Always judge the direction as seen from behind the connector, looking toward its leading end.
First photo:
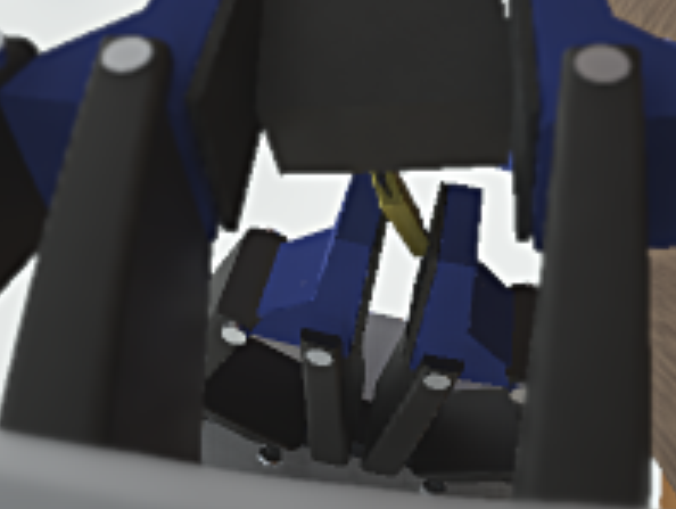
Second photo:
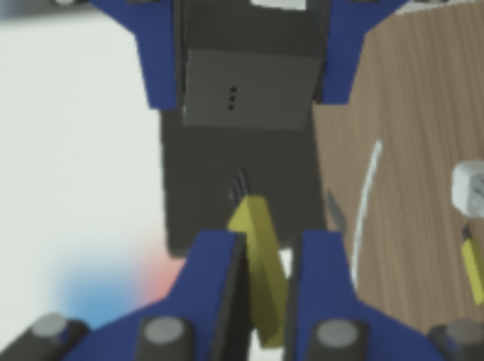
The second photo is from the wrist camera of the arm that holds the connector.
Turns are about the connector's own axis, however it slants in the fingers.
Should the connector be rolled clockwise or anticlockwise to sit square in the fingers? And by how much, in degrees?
anticlockwise, 28°
